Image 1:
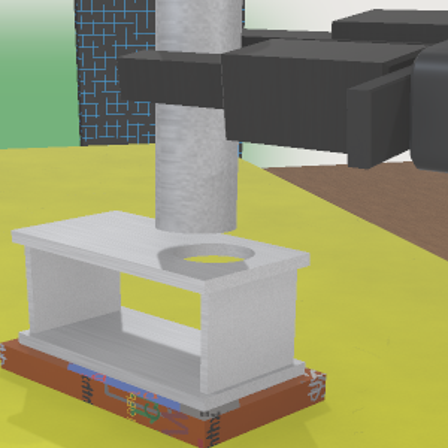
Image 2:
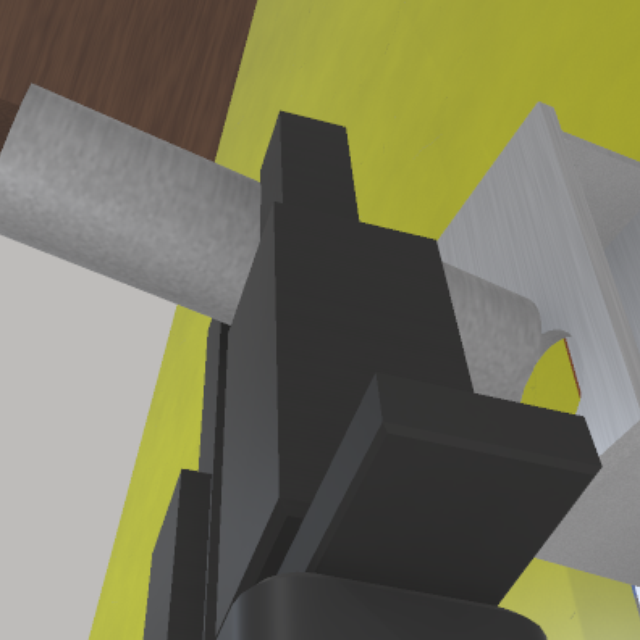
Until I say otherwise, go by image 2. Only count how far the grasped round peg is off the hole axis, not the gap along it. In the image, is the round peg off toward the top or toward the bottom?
Top
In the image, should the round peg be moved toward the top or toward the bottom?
Bottom
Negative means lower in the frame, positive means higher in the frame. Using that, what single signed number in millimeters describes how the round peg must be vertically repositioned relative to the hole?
-4.1 mm
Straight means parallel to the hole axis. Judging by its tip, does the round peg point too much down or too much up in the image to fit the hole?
down
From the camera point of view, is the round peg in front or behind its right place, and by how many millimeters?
Behind, 5.9 mm
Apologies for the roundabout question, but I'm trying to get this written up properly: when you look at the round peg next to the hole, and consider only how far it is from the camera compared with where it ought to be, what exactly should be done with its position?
Move it closer to the camera
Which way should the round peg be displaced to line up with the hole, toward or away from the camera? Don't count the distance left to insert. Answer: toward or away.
toward
